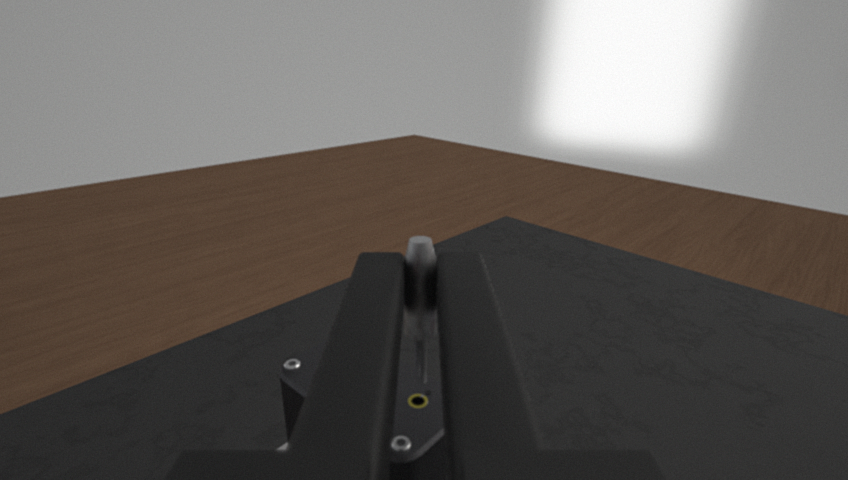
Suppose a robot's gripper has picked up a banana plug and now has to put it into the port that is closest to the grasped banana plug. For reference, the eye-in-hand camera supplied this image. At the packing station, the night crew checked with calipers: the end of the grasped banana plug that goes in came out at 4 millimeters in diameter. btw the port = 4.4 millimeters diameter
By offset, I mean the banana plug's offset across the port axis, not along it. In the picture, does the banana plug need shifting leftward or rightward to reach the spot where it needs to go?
It needs shifting leftward.
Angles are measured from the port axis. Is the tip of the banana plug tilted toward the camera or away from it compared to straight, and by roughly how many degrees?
Toward the camera, 3°
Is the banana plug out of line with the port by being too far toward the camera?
No
